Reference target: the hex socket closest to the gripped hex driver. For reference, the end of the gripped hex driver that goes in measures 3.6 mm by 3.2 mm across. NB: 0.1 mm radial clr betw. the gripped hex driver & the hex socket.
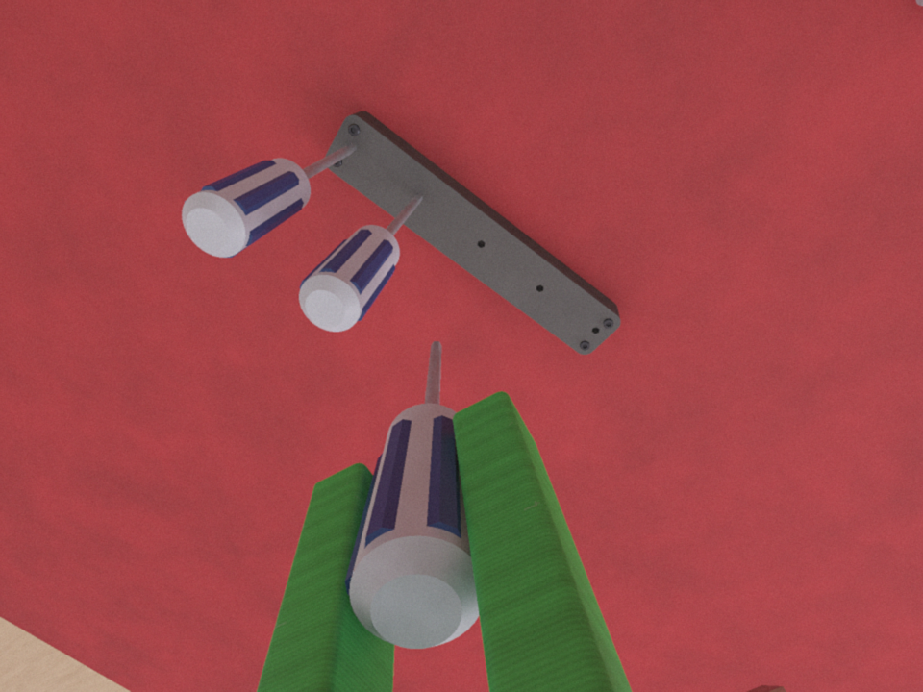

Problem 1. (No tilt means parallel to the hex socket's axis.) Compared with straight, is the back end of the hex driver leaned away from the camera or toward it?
Toward the camera
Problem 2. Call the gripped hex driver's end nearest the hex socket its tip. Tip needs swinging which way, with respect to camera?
Toward the camera.
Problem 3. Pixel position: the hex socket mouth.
(481, 244)
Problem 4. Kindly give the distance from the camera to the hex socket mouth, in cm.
24.0 cm
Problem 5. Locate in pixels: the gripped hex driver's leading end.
(436, 345)
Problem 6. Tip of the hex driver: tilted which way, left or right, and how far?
5° to the left
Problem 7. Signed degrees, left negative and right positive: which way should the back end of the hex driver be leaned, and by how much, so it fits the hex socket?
-5°
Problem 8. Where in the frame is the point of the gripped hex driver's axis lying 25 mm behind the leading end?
(434, 370)
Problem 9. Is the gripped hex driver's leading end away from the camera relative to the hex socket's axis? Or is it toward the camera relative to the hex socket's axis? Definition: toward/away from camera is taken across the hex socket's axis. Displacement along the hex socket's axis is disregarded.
away
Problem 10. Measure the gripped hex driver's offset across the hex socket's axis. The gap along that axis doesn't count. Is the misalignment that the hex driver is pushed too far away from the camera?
Yes
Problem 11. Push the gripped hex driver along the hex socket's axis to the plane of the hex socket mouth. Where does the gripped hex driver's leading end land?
(470, 256)
